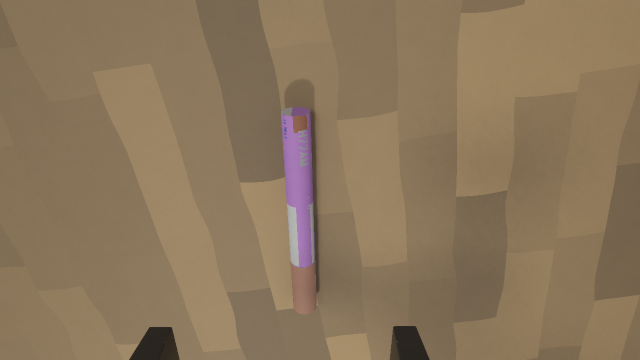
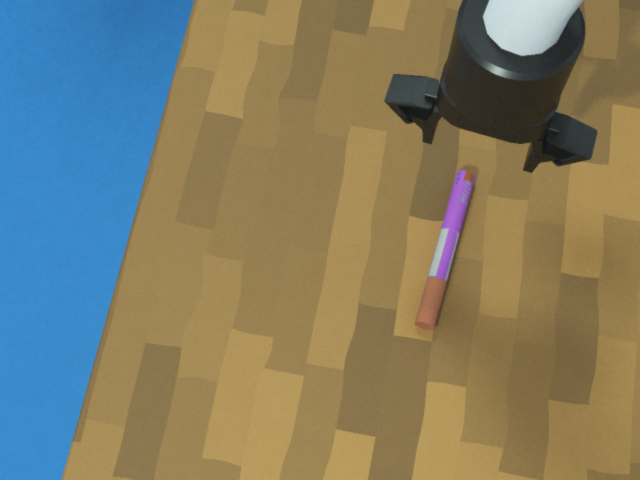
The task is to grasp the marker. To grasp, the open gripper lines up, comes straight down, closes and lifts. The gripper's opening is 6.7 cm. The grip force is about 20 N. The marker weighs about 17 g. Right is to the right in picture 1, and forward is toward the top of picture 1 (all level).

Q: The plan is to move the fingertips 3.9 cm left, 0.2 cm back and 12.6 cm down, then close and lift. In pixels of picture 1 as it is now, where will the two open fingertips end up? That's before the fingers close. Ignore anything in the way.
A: [179, 175] and [292, 175]

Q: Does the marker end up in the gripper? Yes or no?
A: No
